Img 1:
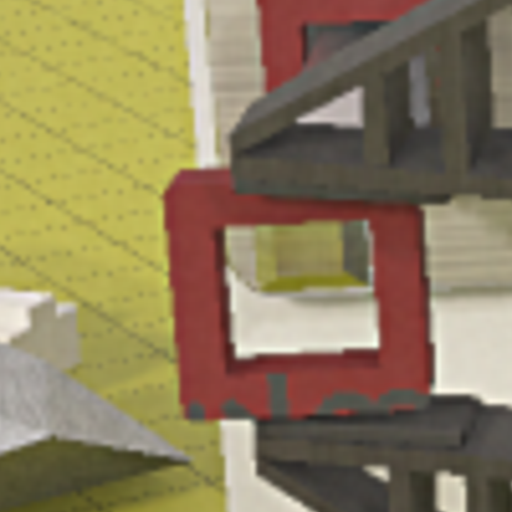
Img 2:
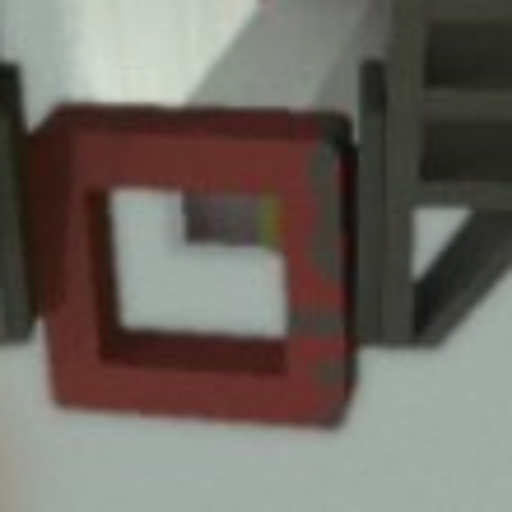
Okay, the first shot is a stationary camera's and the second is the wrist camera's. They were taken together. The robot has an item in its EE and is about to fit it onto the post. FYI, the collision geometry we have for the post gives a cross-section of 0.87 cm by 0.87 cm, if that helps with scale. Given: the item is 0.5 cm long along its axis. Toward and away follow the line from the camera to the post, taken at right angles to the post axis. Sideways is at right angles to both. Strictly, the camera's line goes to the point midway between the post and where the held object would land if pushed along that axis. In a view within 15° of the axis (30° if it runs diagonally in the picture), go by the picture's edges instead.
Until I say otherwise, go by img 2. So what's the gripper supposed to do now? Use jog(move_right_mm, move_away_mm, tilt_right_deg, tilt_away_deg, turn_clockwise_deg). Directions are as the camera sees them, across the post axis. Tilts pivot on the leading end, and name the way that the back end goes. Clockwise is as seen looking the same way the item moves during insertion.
jog(-0.5, 0.9, 0, -1, 0)
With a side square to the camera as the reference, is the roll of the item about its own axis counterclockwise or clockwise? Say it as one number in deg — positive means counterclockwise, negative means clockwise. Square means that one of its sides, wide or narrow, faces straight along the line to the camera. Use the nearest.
30
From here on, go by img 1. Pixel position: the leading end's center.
(305, 278)
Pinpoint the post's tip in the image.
(307, 242)
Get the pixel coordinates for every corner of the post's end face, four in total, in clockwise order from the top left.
(271, 212), (339, 208), (344, 272), (276, 276)
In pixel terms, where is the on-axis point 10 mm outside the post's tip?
(293, 278)
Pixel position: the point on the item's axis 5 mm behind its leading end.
(297, 297)
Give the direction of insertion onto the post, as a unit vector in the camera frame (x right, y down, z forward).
[-0.12, -0.21, 0.97]
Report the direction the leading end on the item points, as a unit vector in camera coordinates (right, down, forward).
[-0.10, -0.21, 0.97]
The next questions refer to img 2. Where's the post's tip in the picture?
(220, 208)
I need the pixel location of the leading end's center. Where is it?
(208, 246)
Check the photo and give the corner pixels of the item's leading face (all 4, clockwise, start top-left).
(50, 98), (355, 109), (361, 389), (76, 369)
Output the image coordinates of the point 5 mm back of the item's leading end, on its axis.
(187, 282)
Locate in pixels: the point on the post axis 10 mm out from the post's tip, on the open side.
(180, 274)
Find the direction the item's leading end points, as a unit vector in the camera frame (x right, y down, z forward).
[0.22, -0.42, 0.88]
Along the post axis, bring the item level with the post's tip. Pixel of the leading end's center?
(234, 201)
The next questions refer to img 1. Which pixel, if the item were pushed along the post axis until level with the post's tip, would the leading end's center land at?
(315, 253)
